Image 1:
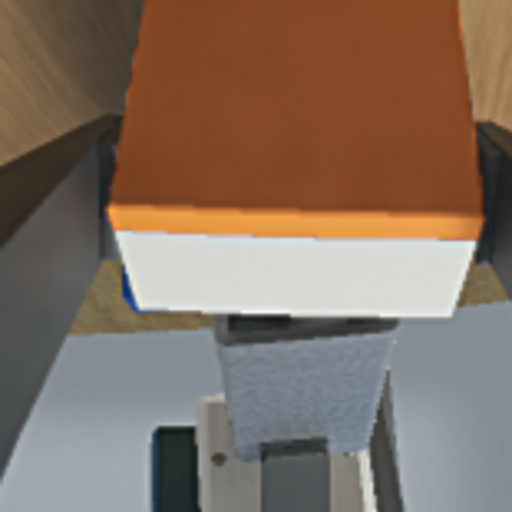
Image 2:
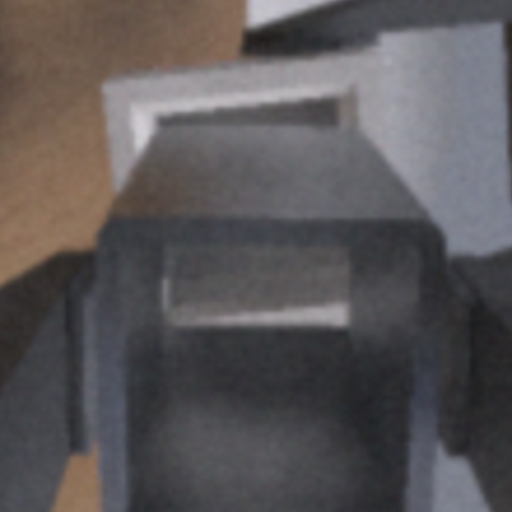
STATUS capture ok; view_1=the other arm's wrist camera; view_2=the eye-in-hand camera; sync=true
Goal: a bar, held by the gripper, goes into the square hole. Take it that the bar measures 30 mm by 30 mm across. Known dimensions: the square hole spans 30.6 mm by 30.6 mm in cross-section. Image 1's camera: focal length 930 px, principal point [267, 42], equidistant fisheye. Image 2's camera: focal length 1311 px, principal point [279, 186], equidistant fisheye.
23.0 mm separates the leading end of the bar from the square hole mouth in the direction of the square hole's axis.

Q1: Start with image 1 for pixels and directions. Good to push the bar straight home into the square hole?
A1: Not yet. Turn the bar 7° counterclockwise, as seen from its rear end. Then slide it straight in.
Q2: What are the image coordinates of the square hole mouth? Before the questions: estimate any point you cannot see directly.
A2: [298, 184]
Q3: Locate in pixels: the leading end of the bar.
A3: [299, 258]
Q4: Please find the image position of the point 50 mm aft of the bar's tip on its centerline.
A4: [297, 368]
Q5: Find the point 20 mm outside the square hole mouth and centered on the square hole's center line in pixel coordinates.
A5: [298, 250]
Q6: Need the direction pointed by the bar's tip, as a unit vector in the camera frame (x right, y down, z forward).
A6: [-0.02, -0.67, -0.74]
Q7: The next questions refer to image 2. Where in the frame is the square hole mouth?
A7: [255, 204]
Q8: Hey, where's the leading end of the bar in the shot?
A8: [258, 235]
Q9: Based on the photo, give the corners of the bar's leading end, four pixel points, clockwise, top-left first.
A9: [148, 124], [370, 127], [363, 341], [148, 338]
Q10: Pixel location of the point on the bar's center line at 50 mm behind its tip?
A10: [265, 333]
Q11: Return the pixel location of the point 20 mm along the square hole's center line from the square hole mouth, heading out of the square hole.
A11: [257, 229]
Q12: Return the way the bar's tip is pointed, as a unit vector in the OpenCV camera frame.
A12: [-0.03, -0.16, 0.99]
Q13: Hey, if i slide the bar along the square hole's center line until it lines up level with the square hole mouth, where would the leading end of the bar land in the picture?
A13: [255, 205]
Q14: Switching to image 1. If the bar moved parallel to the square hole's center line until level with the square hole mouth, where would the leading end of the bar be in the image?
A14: [300, 184]
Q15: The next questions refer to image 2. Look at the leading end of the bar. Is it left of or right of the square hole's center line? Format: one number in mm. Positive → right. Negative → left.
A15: 0
